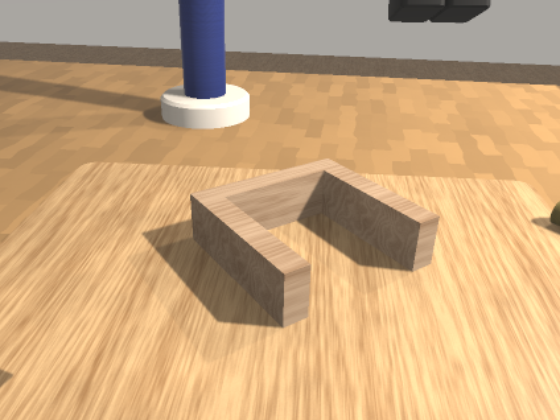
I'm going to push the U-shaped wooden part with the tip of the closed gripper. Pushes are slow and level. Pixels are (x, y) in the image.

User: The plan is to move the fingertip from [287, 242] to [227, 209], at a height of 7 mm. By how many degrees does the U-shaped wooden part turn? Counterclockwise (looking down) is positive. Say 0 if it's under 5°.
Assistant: -10
